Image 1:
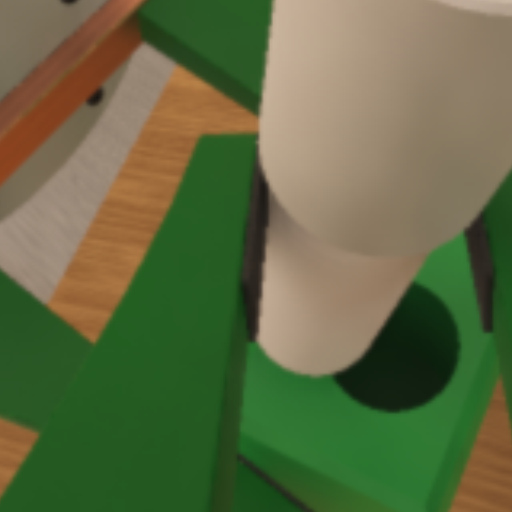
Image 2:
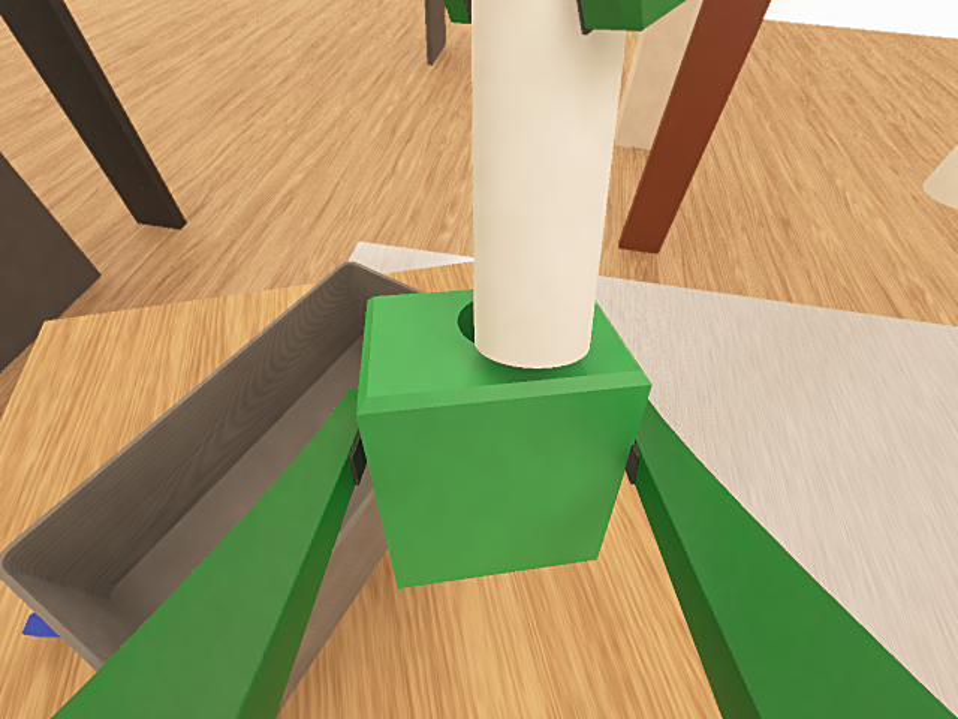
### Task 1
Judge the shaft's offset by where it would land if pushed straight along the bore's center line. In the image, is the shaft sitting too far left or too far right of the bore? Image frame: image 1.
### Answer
Left

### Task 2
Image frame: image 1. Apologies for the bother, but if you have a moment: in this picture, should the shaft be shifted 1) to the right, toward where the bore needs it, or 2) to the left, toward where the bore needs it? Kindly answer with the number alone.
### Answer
1

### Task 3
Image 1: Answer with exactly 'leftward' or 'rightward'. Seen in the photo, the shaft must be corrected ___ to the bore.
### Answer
rightward

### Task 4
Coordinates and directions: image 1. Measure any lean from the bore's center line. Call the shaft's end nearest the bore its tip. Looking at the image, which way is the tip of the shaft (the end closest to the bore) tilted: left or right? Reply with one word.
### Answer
left

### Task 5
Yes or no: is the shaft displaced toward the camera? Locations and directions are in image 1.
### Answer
No

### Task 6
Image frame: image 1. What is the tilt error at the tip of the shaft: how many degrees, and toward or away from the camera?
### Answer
7° away from the camera

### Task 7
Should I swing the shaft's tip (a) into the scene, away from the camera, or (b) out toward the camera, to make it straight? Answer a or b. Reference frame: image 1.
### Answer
b

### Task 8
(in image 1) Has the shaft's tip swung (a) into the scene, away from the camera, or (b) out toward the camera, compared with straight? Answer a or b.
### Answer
a
